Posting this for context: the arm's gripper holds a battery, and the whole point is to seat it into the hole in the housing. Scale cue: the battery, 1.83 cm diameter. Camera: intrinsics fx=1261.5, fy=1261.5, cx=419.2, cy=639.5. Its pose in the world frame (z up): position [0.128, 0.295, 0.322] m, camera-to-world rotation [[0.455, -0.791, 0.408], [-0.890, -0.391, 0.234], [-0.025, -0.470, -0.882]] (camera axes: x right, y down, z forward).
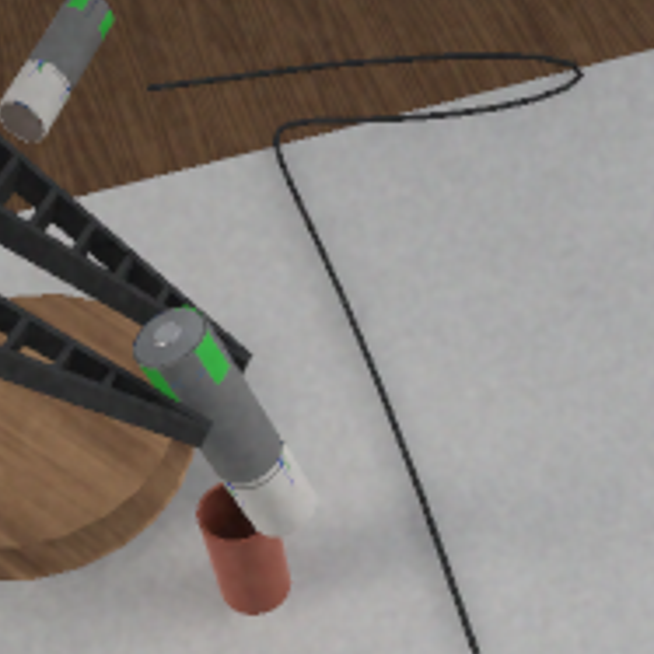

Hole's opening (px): (235, 511)
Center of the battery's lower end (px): (284, 509)
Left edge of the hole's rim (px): (201, 519)
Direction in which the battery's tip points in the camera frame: [0.31, 0.50, 0.81]
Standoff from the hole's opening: 8 mm
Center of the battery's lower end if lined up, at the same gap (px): (230, 493)
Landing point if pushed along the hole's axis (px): (288, 526)

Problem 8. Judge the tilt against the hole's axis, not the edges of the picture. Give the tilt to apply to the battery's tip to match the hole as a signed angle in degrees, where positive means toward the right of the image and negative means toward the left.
-15°

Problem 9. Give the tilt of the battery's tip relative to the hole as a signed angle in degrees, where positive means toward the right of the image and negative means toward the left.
+15°

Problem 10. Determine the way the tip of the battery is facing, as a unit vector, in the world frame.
[0.07, -0.28, -0.96]

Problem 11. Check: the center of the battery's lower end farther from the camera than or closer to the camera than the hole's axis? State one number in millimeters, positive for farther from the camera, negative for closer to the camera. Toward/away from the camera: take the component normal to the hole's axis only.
-9

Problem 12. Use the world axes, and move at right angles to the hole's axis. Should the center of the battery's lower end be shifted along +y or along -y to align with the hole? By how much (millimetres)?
+y, 15 mm

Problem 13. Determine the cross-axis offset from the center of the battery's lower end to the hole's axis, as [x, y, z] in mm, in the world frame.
[-2.0, 15.4, 0.0]

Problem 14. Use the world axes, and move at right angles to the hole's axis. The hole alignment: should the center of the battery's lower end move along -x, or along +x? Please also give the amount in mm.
-x, 2 mm

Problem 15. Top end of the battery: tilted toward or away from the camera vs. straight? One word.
away
